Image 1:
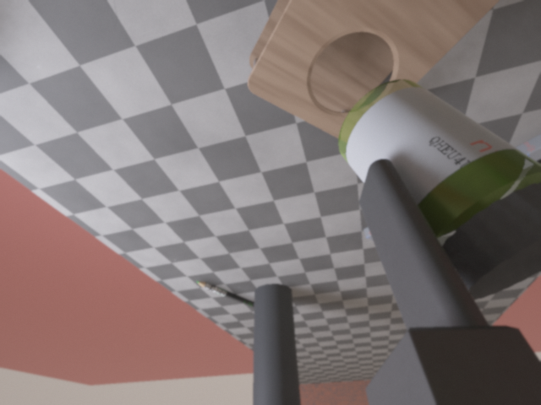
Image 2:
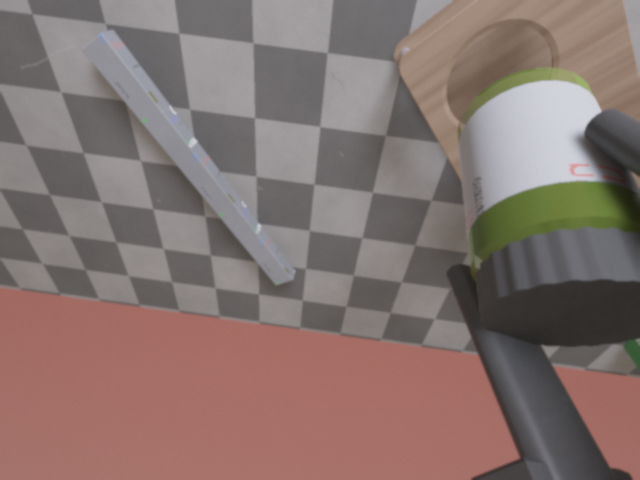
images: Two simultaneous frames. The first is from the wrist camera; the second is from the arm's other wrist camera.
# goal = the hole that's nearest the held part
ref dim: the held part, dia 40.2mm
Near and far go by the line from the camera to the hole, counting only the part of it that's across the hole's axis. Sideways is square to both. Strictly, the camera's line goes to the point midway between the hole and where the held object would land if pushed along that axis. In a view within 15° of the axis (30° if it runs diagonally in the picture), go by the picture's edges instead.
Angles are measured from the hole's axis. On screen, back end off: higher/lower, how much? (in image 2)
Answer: Lower, 17°
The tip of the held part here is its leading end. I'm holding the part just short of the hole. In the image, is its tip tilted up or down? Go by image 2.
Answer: Up
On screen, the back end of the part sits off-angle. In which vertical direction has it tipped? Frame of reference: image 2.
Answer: Down
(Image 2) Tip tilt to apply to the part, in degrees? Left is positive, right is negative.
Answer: +4°
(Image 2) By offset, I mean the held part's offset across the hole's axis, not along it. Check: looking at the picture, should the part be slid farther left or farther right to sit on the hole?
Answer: Farther right
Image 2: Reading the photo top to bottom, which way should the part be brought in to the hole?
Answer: Toward the top
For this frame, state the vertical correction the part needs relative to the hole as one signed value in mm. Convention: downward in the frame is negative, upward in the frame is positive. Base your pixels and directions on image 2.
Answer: +3.3 mm
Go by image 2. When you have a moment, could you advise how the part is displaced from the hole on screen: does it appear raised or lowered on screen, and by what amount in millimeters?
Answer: Lowered, 3.3 mm
